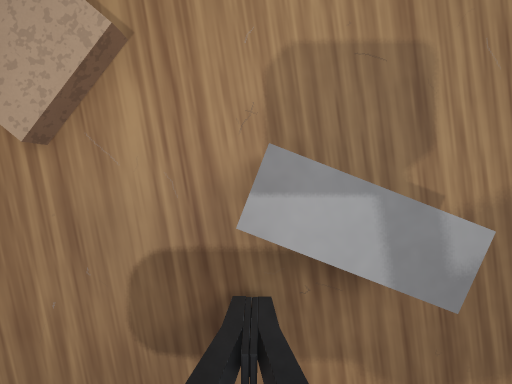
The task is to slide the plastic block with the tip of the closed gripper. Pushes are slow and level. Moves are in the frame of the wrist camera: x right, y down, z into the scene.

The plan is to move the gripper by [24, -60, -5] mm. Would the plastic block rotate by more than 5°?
Yes
